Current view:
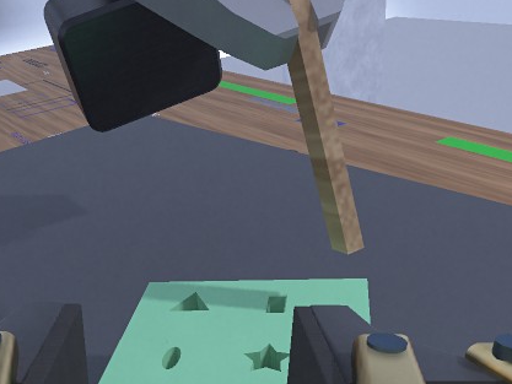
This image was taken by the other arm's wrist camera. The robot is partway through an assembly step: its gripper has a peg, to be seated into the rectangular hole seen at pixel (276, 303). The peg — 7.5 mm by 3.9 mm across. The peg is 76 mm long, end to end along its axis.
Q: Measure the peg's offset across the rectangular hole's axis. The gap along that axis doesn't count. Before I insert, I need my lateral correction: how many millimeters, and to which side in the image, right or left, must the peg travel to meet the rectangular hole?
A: 16.3 mm, left
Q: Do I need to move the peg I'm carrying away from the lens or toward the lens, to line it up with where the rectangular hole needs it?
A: I need to move it away from the lens.
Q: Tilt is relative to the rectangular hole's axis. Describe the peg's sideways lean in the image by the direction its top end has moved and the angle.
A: Left, 13°
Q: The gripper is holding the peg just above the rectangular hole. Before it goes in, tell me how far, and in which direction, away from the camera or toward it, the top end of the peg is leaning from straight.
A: 9 degrees, away from the camera
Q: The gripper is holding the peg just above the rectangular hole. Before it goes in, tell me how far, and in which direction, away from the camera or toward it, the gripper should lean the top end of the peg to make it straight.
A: 9 degrees, toward the camera
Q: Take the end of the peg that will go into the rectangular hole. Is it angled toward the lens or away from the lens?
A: Toward the lens
